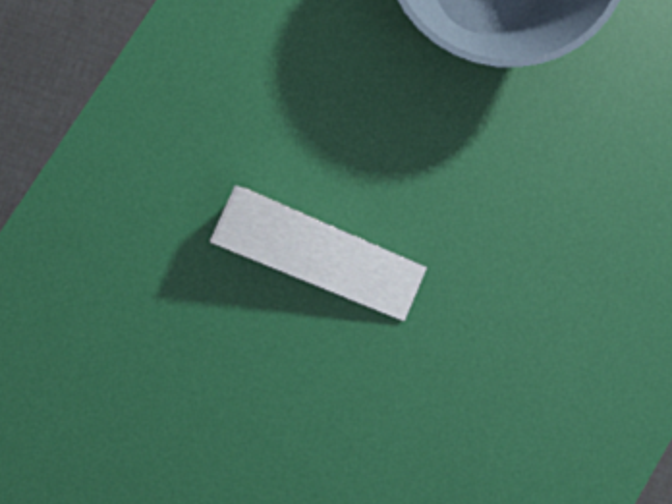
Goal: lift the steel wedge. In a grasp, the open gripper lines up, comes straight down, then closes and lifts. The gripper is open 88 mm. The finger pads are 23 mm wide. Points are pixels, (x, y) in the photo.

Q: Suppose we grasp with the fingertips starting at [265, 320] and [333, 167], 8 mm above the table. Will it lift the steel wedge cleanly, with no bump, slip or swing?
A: Yes
